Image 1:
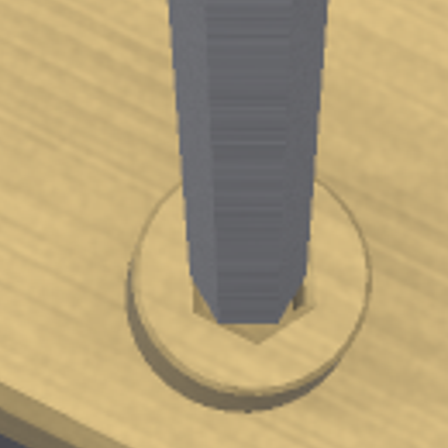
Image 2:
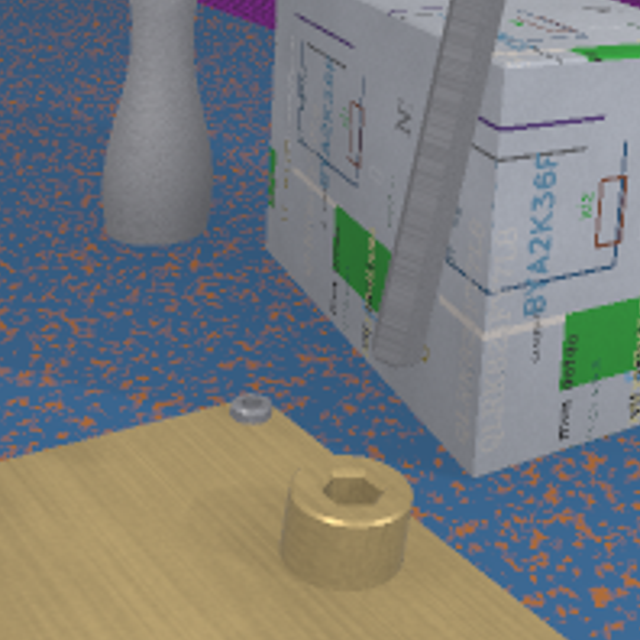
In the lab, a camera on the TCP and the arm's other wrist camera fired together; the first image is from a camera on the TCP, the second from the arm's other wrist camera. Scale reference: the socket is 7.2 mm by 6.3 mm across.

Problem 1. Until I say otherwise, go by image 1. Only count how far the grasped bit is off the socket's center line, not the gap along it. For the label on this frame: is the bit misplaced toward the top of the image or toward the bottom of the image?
Bottom
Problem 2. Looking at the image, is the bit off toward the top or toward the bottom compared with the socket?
It's off toward the bottom of the image.
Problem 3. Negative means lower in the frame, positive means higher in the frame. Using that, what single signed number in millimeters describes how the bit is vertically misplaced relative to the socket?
-2.8 mm
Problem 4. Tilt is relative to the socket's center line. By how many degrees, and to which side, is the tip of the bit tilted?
5° to the right
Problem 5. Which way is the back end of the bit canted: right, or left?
It's canted left.
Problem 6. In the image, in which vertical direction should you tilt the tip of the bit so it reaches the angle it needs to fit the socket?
Up
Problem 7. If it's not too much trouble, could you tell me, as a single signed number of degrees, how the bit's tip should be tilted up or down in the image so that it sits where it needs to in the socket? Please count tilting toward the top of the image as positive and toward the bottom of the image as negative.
+2°
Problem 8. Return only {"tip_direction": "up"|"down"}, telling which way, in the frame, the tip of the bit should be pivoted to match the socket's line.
{"tip_direction": "up"}
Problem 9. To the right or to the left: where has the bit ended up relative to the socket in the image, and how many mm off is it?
To the left, 1.6 mm
